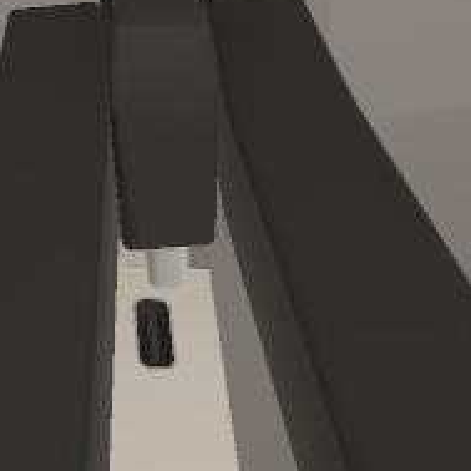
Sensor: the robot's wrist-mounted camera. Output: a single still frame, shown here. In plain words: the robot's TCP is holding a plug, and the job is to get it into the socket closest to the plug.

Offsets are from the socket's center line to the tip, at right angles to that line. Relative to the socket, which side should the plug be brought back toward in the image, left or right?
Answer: Right
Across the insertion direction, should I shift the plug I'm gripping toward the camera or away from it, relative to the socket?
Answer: I should shift it away from the camera.
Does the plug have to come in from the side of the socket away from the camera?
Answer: No
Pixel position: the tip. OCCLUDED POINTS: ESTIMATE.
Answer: (165, 251)
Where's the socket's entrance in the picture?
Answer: (154, 332)
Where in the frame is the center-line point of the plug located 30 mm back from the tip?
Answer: (156, 57)
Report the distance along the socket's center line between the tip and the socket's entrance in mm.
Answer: 24 mm
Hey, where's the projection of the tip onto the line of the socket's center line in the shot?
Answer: (189, 225)
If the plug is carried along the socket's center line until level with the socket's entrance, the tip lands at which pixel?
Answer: (132, 357)
